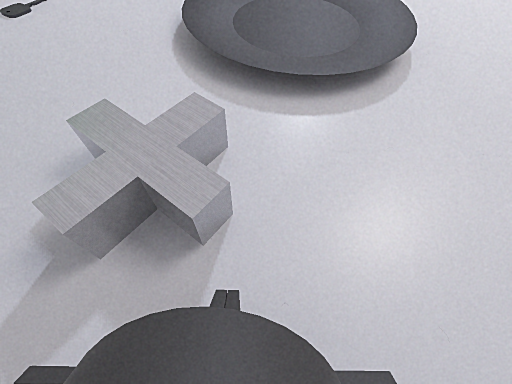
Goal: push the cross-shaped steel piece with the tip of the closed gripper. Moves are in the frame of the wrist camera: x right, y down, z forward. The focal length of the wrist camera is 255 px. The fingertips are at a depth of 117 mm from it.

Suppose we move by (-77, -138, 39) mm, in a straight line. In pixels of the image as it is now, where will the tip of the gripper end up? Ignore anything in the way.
(109, 49)

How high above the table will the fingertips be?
54 mm

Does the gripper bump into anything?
Yes.

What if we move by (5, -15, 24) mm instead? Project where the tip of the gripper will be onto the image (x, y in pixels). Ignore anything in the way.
(241, 255)

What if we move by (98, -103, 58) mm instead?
(379, 114)

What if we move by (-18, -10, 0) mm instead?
(187, 279)

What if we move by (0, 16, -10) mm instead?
(224, 351)

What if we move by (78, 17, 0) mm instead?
(396, 339)
